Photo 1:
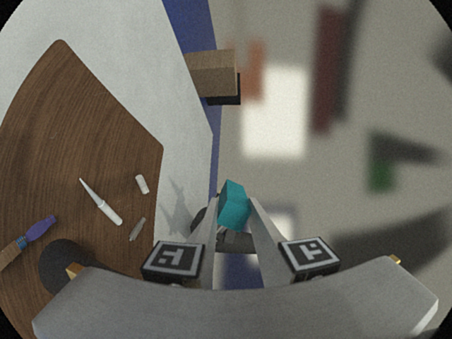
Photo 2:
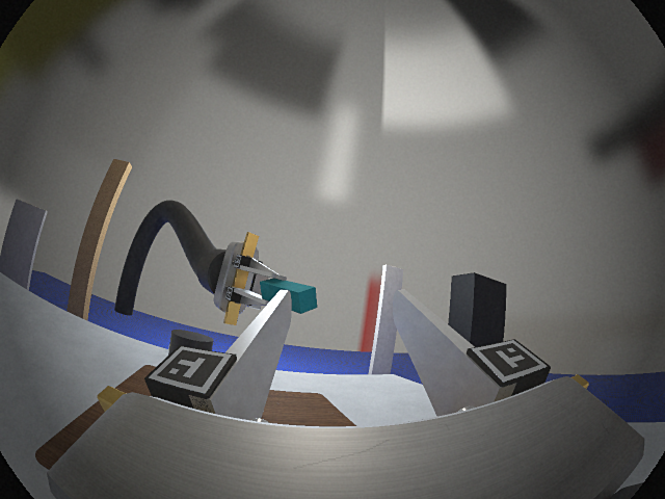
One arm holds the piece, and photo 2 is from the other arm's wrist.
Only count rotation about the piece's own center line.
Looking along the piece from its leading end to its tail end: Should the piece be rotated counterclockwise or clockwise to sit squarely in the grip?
Clockwise

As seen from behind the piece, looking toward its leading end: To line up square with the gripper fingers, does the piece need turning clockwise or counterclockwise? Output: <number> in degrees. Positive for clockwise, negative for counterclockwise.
-25

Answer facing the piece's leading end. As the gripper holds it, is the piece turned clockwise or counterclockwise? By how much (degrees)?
Counterclockwise, 25°
